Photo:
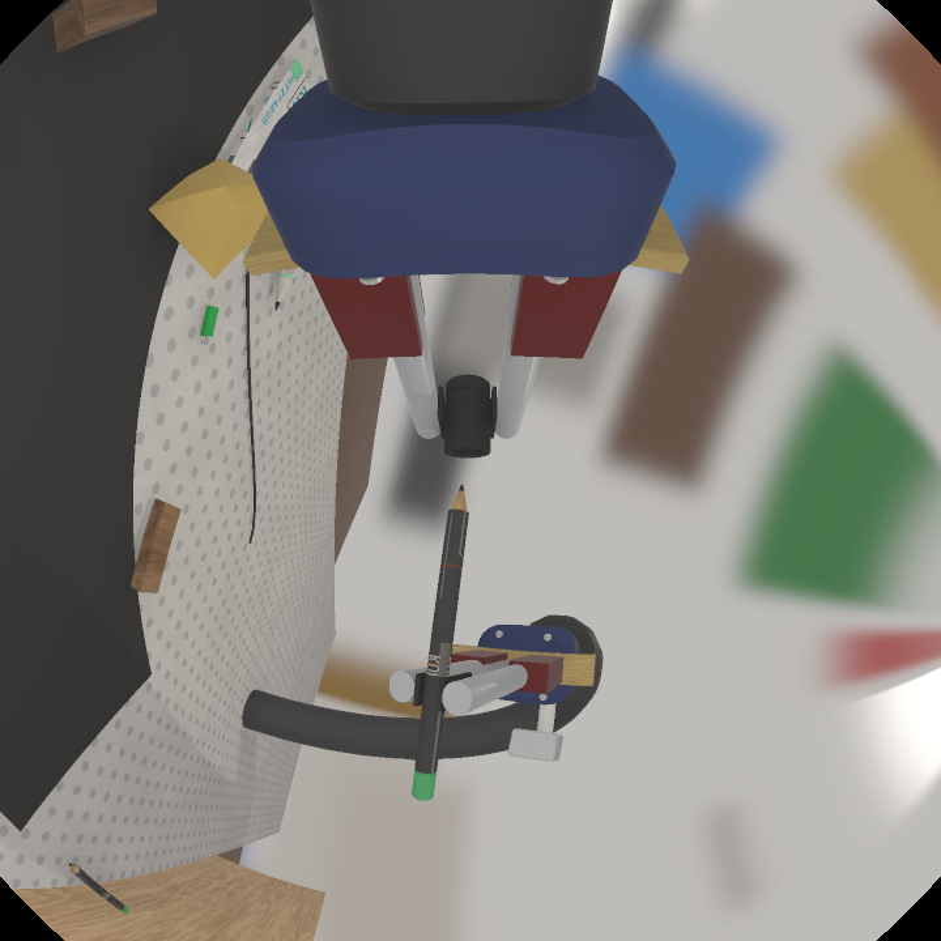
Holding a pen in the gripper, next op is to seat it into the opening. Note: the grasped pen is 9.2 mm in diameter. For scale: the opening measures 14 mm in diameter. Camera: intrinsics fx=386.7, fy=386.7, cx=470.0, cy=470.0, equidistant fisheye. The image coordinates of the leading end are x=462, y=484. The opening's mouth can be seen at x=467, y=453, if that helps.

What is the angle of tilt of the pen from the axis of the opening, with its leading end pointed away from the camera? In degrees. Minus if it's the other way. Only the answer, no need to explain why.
+11
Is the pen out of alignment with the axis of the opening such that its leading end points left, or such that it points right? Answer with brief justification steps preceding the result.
Leading end at x=462, y=484
50 mm back along its center line: x=447, y=597
If it were straight, that would be at x=460, y=597
The difference has a component of 12.9 px left
At about 2.36 px/mm, that's 12.9 / 2.36 = 5.5 mm
Its rear end leans asin(5.5 / 50) = 6° that way, so its leading end points right
Final answer: right
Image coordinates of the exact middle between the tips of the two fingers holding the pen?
x=427, y=692
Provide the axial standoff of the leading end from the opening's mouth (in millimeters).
14.1 mm
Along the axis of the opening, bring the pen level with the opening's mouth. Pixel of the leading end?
x=462, y=454
